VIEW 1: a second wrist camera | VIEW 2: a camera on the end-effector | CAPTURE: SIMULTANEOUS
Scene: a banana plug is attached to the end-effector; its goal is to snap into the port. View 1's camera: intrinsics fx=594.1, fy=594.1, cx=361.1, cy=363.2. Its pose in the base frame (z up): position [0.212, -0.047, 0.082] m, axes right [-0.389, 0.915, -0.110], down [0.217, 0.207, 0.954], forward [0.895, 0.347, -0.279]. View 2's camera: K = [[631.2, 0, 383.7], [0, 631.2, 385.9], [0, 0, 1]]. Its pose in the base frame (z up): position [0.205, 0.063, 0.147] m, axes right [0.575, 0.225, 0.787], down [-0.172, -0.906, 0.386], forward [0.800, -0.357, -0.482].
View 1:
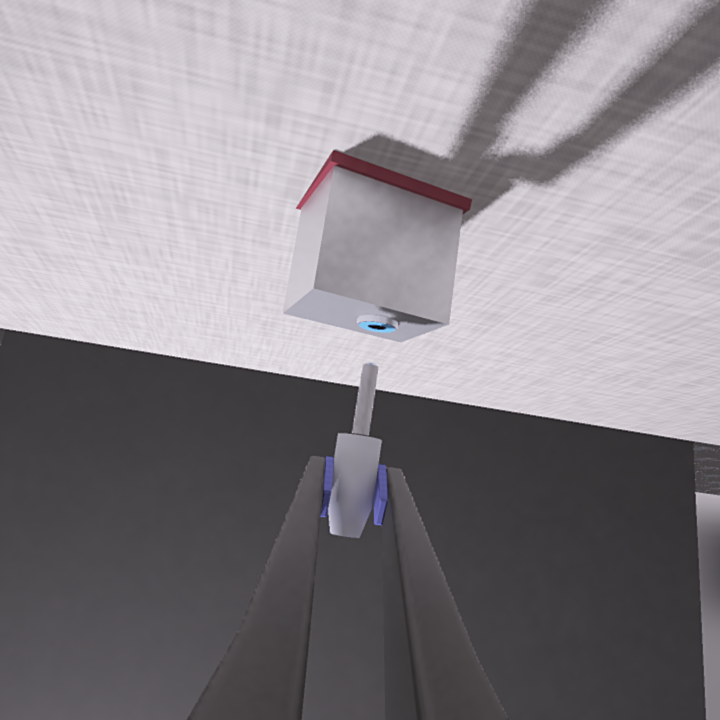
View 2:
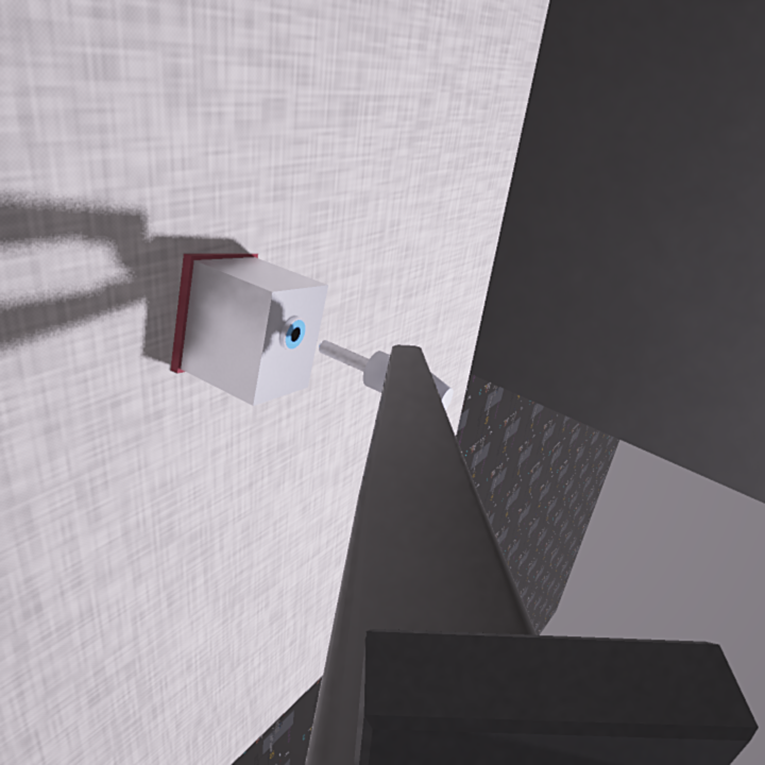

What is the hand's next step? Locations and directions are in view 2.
It's lined up and straight, so guide it straight in.

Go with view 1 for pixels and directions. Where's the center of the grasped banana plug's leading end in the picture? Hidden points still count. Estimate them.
[370, 363]

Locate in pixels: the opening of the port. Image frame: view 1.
[377, 327]

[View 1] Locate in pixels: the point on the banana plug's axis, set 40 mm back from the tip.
[345, 531]

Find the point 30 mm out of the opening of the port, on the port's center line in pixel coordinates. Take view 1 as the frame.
[359, 448]

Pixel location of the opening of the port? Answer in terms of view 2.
[295, 334]

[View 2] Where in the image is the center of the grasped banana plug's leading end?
[321, 345]

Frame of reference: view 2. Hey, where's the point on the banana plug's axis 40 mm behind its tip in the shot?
[444, 399]

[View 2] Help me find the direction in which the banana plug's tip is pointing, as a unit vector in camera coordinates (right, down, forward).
[-0.83, -0.37, 0.41]

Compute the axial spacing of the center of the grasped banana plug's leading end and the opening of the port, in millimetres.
9 mm

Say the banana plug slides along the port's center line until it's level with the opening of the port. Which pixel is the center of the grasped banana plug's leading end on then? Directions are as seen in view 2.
[295, 334]

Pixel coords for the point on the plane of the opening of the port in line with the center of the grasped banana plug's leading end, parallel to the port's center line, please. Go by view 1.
[376, 327]
